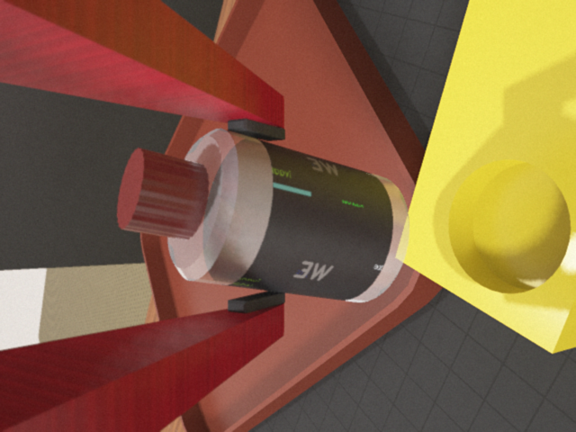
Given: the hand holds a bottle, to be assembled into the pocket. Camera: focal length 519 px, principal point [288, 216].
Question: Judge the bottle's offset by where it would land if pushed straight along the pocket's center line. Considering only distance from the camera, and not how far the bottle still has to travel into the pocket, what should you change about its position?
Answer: Move it closer to the camera

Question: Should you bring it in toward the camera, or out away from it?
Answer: In toward the camera

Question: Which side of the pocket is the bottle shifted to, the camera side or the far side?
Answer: The far side, 17.0 mm.

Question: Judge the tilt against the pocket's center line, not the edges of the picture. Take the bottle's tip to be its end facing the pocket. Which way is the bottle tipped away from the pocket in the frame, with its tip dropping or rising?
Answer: dropping

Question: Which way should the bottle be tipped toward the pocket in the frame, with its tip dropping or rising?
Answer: rising

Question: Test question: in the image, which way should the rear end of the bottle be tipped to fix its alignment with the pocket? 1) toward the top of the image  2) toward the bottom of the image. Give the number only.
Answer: 2

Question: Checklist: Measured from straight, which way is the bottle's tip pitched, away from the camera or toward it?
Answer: The tip is pitched 2° toward the camera.

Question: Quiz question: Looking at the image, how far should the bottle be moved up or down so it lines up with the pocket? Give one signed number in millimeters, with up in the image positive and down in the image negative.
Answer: +2.1 mm
